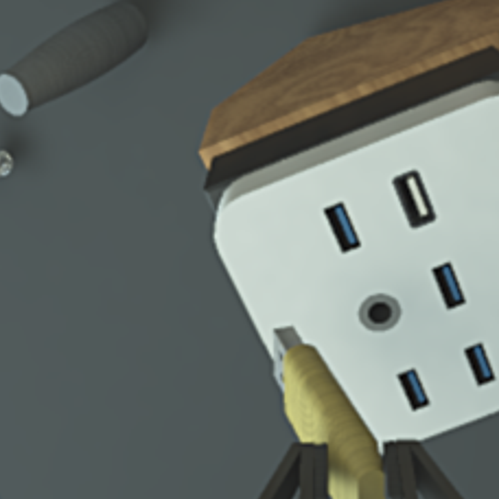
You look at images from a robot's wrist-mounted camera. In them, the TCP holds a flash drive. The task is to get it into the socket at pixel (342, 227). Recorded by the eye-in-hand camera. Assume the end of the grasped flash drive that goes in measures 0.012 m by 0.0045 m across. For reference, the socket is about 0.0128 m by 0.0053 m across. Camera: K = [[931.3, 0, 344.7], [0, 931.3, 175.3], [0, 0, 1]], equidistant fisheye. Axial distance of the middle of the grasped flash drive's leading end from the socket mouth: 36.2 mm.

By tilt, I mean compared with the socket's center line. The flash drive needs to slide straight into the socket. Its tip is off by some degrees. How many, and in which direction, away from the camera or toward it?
2 degrees, toward the camera.
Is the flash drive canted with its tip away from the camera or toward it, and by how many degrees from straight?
Tip toward the camera, 2°
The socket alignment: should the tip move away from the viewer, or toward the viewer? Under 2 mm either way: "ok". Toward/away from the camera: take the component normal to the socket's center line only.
Toward
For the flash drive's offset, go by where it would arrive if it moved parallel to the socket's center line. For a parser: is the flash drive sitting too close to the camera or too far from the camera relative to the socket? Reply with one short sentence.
It is too far from the camera.
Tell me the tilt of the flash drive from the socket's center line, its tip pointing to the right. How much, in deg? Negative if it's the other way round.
-17
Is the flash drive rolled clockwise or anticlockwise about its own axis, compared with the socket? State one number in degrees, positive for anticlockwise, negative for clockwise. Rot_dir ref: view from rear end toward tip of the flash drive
-21
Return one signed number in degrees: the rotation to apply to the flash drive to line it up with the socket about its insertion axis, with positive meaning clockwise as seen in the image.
-21
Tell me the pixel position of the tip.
(283, 351)
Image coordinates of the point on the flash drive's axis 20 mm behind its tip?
(314, 402)
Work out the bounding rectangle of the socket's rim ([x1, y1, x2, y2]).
[322, 200, 362, 254]
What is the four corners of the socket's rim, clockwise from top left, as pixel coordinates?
(322, 208), (342, 200), (362, 246), (342, 254)
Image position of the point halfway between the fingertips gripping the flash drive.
(355, 456)
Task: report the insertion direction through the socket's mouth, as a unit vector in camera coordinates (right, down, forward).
[-0.05, -0.33, 0.94]
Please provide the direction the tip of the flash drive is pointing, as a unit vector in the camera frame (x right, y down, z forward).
[-0.34, -0.33, 0.88]
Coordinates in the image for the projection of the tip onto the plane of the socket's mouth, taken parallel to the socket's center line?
(284, 277)
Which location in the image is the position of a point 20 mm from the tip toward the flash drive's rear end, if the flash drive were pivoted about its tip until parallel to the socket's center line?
(283, 403)
